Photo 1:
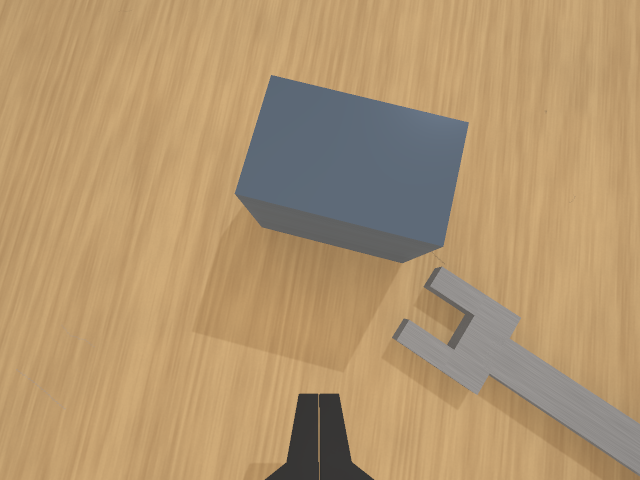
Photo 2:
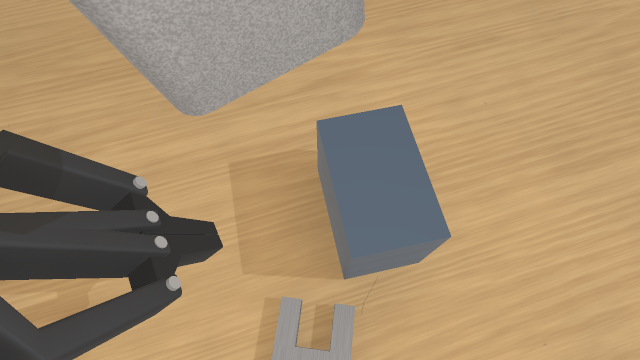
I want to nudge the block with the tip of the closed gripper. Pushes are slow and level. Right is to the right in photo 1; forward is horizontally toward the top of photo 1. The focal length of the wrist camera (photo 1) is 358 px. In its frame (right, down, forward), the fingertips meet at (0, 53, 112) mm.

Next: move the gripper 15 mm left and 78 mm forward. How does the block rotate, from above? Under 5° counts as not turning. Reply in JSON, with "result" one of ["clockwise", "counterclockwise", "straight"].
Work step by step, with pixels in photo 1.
The push goes from (318, 409) to (277, 170).
In photo 1, it goes mostly up.
The center of mass is at (347, 184). Projected to the push's height, it's at (349, 173).
The push's line passes left of the center of mass.
Pushing up, left of the center of mass, turns it clockwise.
Answer: {"result": "clockwise"}

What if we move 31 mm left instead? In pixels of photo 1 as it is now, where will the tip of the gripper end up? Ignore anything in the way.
(221, 409)
